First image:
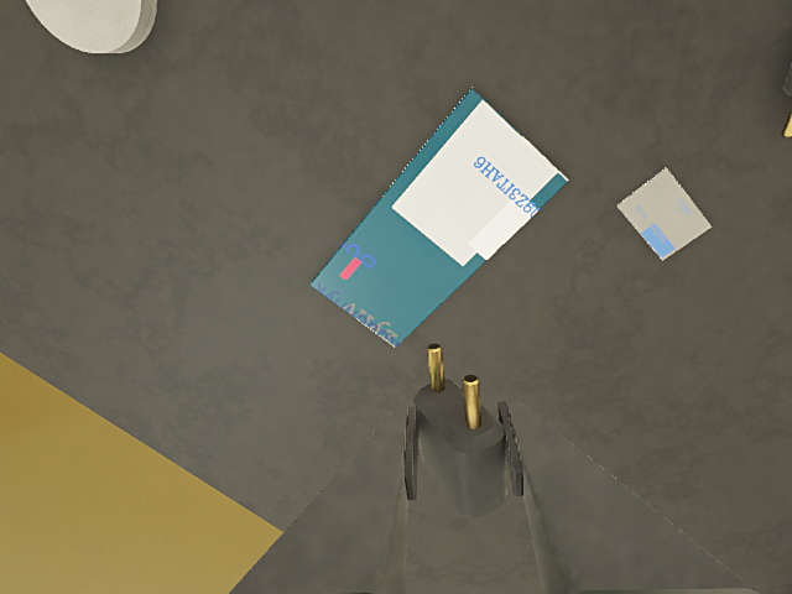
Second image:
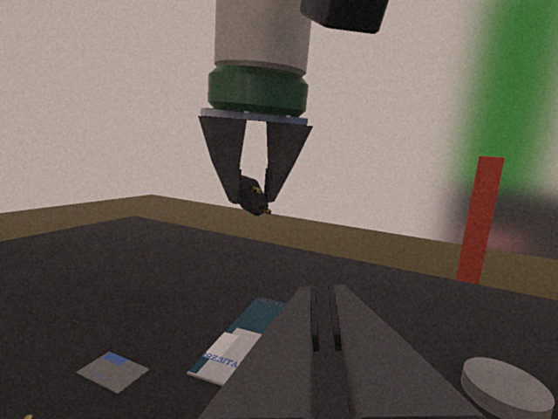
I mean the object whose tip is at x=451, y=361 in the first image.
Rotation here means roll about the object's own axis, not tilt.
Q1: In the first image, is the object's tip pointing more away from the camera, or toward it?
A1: Toward
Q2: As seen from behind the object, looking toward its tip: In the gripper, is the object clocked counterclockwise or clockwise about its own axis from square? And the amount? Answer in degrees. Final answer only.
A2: Clockwise, 29 degrees
